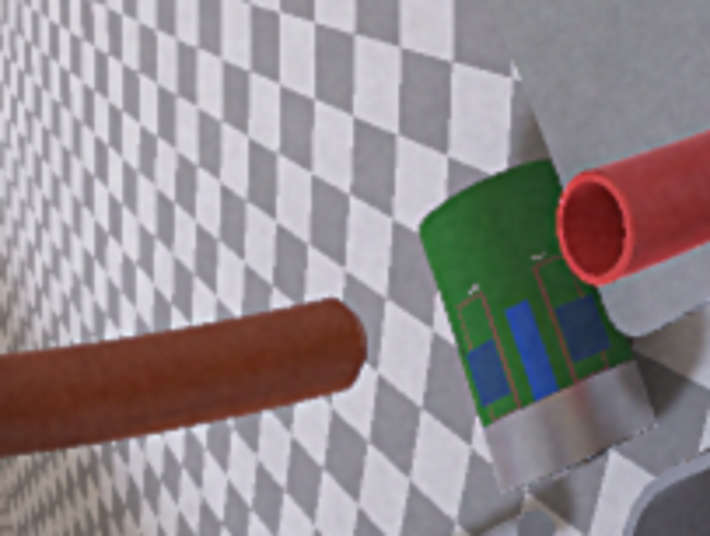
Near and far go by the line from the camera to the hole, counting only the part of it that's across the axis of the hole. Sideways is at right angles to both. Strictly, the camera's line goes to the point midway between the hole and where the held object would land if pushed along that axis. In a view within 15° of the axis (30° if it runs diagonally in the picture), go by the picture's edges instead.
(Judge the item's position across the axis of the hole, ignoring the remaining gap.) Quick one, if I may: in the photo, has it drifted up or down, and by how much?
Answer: Down, 5 mm

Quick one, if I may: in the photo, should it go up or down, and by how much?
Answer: Up, 5 mm

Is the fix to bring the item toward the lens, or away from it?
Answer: Toward the lens, 9 mm.
